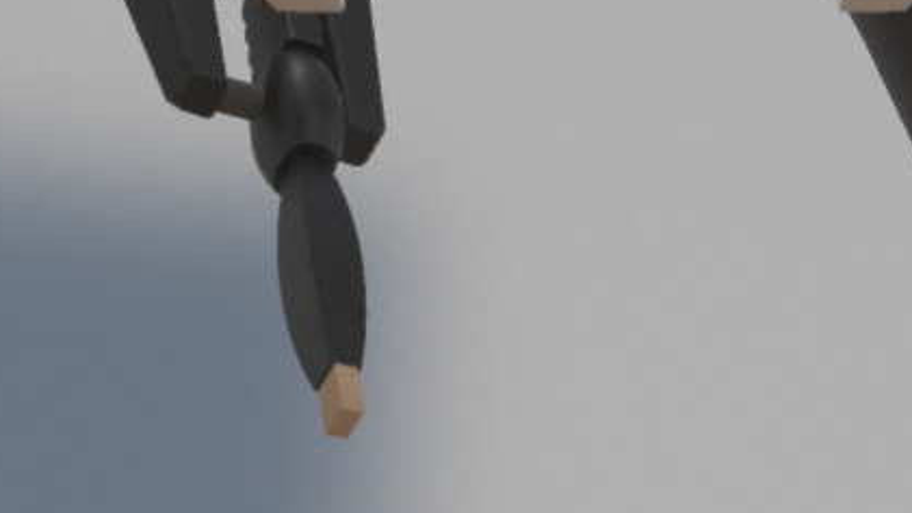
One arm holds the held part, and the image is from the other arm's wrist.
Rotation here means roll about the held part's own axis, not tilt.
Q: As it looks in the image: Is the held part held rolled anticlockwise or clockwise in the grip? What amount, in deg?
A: anticlockwise, 4°
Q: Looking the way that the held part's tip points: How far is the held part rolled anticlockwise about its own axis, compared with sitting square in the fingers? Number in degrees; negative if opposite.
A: -4
